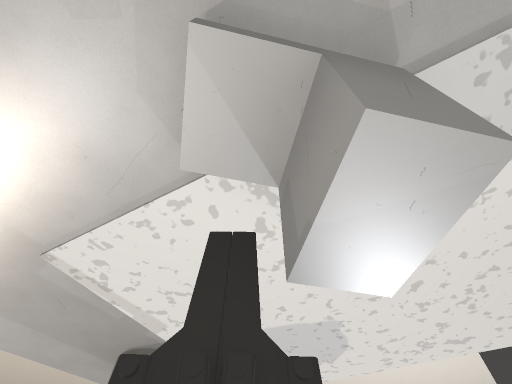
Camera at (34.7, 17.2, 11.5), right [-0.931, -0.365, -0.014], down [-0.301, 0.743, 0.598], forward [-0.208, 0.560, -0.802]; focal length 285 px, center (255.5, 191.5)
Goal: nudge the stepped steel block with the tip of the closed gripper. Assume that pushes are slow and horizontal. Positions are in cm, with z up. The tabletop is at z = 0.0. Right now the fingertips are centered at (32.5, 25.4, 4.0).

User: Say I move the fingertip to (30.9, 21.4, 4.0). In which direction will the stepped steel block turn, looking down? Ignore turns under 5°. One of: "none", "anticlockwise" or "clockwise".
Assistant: anticlockwise

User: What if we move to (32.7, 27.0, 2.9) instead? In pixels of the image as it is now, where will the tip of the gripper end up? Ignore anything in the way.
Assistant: (219, 253)

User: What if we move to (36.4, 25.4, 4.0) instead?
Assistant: (130, 222)

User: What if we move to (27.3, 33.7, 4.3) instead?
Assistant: (272, 367)
